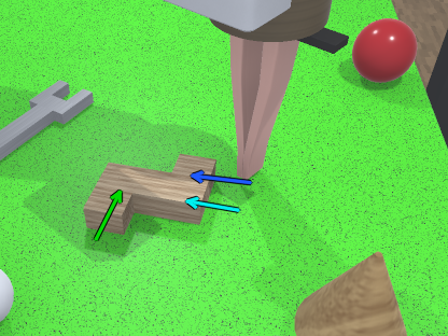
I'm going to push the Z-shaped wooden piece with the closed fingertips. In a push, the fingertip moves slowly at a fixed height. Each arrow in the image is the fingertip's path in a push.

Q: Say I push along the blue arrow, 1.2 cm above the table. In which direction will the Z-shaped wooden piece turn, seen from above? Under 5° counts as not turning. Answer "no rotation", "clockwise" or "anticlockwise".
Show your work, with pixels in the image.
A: The push goes from (250, 182) to (192, 175).
In the image, it goes mostly left.
The center of mass is at (152, 192).
The push's line passes above the center of mass.
Pushing left, above the center of mass, turns it counterclockwise.
Answer: anticlockwise
